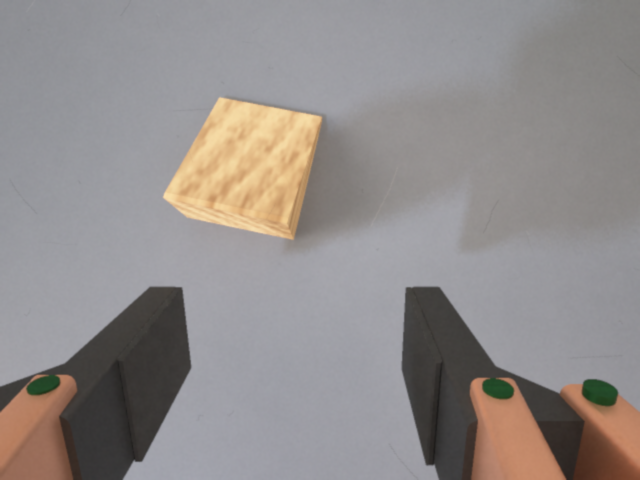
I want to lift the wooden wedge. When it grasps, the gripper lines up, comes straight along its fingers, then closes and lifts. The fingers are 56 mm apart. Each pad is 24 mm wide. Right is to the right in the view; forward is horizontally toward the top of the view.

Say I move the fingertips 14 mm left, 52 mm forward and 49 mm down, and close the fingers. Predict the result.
A finger hits the wooden wedge on the way in.

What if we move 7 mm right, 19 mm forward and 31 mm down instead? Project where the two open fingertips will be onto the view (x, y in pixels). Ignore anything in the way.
[239, 273] and [406, 273]
